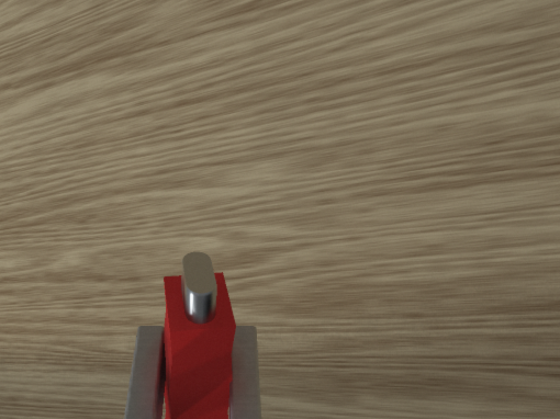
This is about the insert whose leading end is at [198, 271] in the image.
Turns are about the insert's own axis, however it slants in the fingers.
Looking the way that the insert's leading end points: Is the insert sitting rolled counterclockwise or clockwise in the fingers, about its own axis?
Clockwise
